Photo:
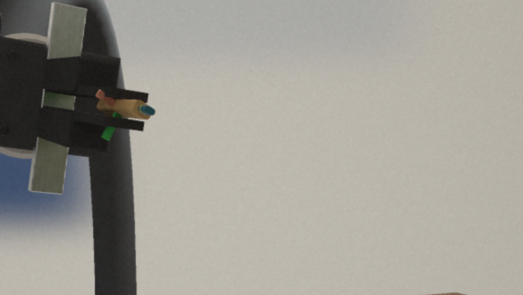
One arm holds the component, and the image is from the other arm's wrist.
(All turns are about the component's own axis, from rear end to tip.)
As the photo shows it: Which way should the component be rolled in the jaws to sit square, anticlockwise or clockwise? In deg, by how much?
Anticlockwise, 22.5°
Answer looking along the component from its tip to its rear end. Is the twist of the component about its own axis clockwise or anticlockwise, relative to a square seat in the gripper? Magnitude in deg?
Clockwise, 22.5°
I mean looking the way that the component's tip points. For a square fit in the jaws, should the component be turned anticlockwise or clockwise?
Clockwise
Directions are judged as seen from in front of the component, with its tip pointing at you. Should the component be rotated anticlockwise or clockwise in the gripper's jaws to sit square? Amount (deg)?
Anticlockwise, 22.5°
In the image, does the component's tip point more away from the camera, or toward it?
Toward
